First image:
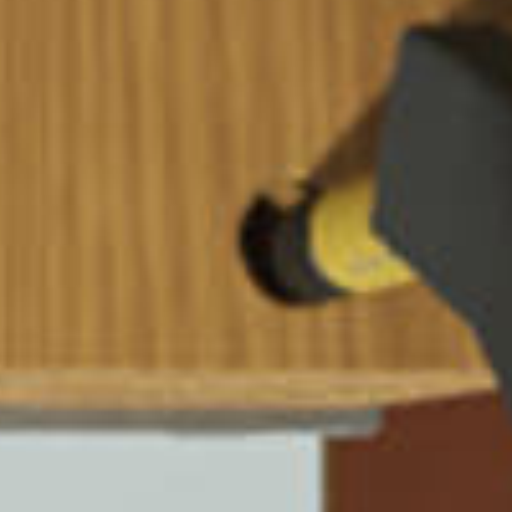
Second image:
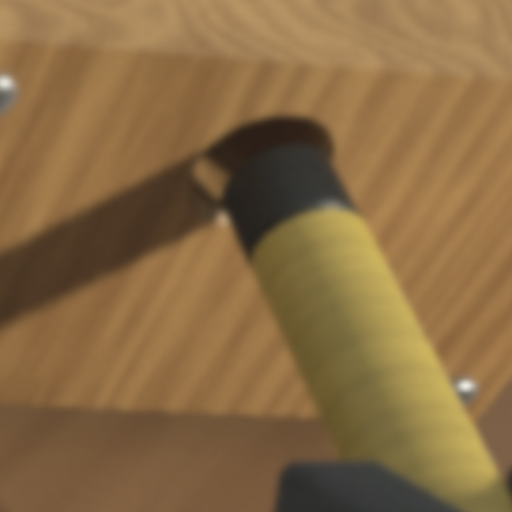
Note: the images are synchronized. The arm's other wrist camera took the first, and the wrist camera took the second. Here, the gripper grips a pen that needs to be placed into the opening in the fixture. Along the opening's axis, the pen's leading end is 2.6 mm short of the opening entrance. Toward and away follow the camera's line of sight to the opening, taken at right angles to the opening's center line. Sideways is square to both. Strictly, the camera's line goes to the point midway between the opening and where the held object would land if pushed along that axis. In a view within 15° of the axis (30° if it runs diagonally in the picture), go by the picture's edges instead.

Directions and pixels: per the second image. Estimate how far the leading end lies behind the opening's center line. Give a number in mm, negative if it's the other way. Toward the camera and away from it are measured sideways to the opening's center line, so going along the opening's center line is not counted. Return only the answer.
-1.2

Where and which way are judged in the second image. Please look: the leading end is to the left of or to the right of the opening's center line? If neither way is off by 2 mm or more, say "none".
none

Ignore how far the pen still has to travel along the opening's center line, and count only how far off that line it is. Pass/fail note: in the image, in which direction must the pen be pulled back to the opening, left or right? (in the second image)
Left
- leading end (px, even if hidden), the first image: [315, 249]
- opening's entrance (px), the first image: [300, 238]
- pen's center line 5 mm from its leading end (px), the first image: [339, 242]
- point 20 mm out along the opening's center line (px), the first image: [398, 205]
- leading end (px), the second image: [272, 178]
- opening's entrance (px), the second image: [259, 171]
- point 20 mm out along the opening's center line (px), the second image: [340, 328]
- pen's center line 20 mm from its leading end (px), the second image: [353, 340]
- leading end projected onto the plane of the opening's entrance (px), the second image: [263, 159]
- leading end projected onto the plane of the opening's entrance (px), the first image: [304, 253]

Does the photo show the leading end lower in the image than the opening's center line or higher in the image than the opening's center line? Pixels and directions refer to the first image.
lower
